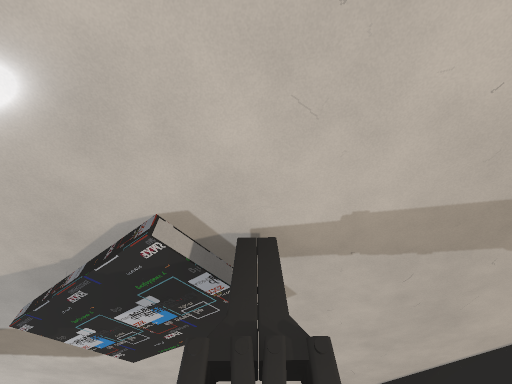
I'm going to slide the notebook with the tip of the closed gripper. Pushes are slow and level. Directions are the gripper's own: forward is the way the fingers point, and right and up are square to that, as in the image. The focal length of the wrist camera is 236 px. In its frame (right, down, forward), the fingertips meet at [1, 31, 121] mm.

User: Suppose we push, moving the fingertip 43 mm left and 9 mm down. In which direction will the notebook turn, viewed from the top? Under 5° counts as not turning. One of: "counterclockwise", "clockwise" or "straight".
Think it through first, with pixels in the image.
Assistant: The push goes from [257, 252] to [176, 264].
In the image, it goes mostly left.
The center of mass is at [141, 310].
The push's line passes above the center of mass.
Pushing left, above the center of mass, turns it counterclockwise.
Answer: counterclockwise

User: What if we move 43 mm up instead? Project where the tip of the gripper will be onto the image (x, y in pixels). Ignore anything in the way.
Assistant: [256, 185]

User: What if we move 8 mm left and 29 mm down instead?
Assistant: [243, 282]

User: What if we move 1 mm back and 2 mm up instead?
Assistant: [257, 251]
